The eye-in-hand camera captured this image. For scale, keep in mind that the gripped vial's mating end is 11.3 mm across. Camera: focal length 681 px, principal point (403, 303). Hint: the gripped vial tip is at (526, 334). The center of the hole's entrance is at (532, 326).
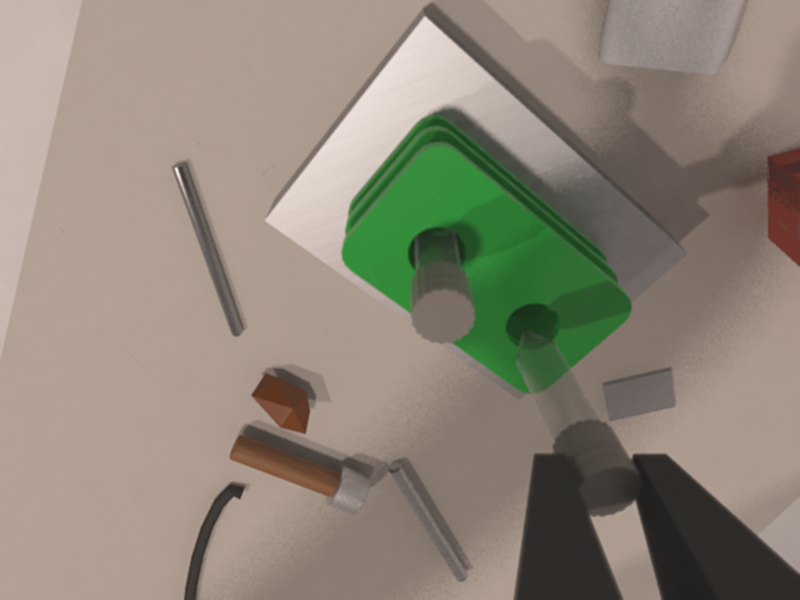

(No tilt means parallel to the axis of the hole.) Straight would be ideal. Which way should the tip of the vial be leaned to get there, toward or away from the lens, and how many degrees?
Away from the lens, 4°
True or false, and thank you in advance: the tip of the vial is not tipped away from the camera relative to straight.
True
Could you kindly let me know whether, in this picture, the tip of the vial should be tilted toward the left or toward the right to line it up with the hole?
The tip should be tilted toward the right.
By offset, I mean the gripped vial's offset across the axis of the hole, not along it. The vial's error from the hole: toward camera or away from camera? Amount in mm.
Toward camera, 1.1 mm.
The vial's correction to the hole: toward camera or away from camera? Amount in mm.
Away from camera, 1.1 mm.
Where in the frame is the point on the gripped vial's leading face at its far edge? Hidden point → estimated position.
(527, 338)
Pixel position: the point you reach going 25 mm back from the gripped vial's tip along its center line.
(556, 392)
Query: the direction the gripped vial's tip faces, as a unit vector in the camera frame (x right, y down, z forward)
[-0.14, -0.52, 0.85]
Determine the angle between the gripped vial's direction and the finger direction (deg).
8
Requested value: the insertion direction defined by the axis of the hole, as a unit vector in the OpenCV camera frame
[0.00, -0.50, 0.86]
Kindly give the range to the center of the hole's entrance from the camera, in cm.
19.1 cm
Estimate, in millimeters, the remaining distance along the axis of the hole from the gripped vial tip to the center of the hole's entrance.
4.6 mm
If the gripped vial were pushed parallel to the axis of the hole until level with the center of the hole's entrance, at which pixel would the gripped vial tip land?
(523, 325)
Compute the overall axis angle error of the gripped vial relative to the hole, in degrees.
8
